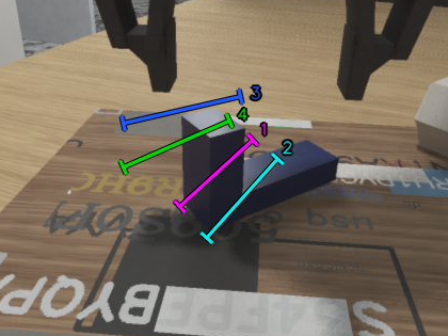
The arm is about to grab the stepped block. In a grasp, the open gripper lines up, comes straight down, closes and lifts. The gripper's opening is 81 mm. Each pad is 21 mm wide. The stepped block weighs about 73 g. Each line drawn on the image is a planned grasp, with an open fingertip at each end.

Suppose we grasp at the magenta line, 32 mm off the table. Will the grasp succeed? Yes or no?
Yes
